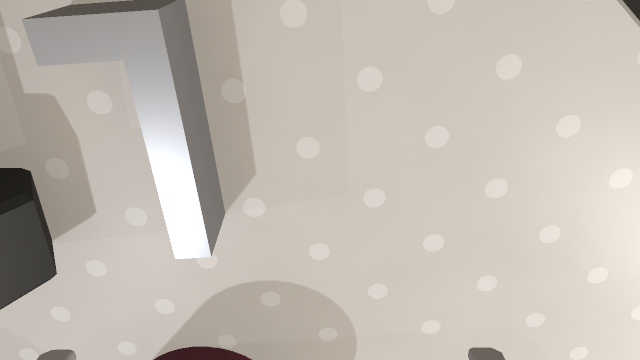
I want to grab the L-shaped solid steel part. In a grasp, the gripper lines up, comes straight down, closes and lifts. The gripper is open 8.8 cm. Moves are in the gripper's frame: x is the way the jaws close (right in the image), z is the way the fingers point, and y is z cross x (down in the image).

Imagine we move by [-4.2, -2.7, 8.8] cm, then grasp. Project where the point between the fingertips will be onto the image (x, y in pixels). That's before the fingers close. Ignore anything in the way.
[173, 107]

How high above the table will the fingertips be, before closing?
2.3 cm

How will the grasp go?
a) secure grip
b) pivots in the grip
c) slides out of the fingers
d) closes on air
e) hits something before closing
a

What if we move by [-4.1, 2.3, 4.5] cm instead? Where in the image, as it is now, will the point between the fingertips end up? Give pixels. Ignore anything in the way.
[162, 296]

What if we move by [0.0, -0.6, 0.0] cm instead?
[271, 334]

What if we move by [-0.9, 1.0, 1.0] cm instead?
[241, 351]
